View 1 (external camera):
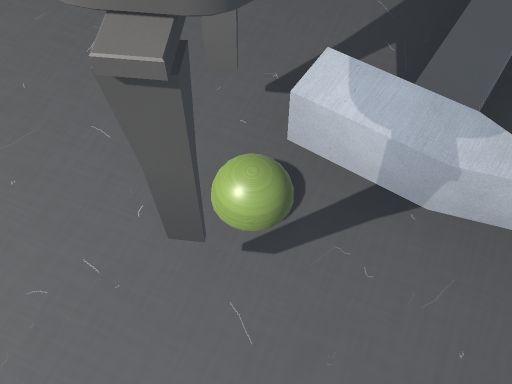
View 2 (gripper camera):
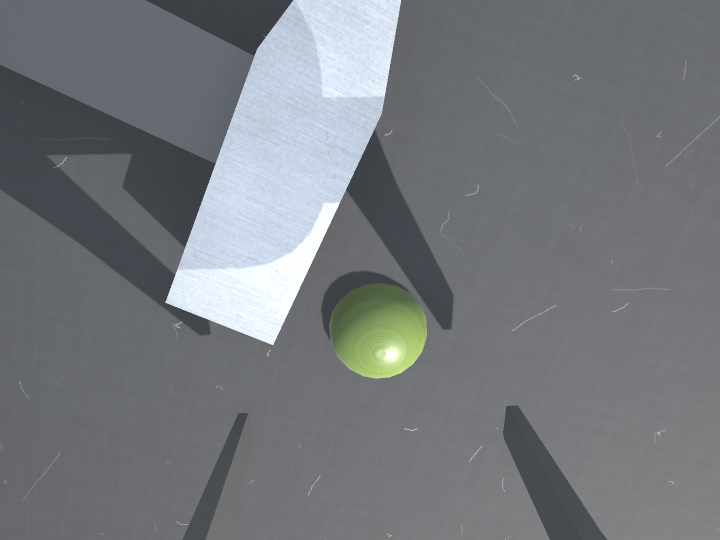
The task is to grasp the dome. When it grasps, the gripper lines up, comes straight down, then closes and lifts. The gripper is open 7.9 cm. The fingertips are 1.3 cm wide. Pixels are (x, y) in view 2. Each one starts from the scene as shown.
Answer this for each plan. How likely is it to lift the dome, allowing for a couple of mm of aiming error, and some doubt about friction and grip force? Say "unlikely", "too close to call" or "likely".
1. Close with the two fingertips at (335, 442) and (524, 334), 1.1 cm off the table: unlikely
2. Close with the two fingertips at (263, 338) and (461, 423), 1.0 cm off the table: unlikely
